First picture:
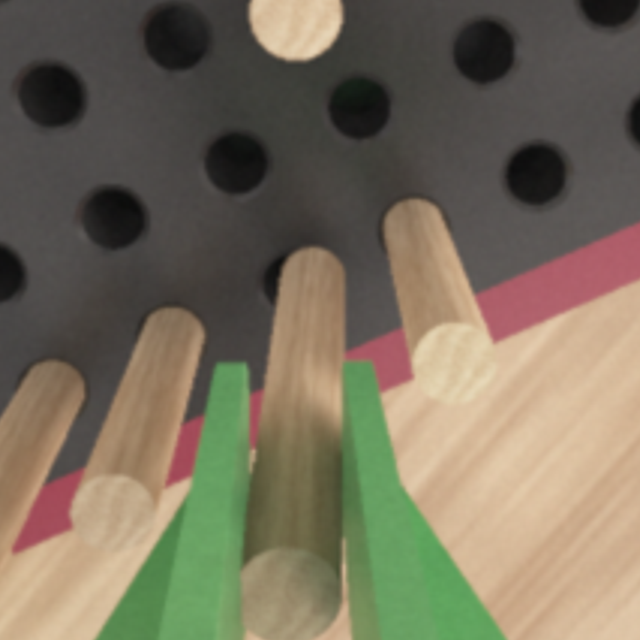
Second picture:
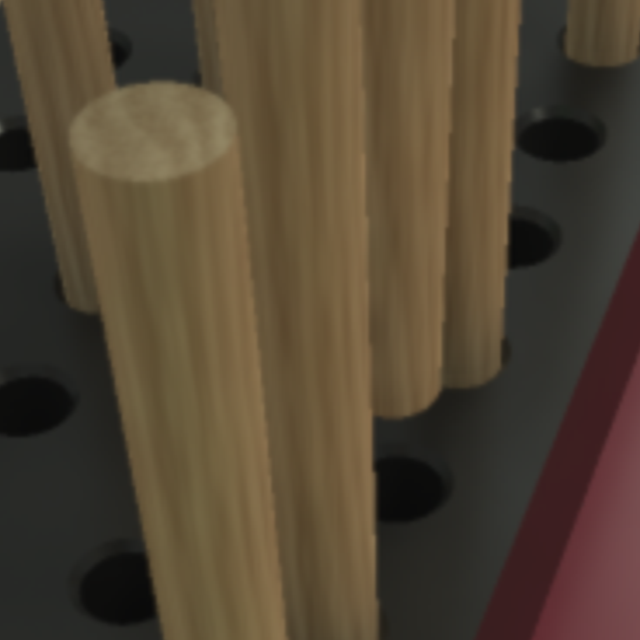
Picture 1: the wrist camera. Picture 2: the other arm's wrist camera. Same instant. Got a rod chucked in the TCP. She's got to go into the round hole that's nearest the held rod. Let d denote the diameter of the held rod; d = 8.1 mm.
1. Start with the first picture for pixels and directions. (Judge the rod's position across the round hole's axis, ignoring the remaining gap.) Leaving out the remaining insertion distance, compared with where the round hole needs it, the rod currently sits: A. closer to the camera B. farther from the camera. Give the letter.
A
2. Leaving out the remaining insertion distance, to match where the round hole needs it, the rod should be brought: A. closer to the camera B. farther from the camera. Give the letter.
B
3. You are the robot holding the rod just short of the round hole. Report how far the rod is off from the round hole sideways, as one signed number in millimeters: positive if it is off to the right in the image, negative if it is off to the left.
+2.7 mm
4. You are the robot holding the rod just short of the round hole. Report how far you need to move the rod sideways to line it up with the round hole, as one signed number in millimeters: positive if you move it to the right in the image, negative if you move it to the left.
-2.7 mm
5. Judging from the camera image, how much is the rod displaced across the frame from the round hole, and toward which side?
2.7 mm toward the right
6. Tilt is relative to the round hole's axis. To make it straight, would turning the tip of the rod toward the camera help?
No
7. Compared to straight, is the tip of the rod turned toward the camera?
Yes
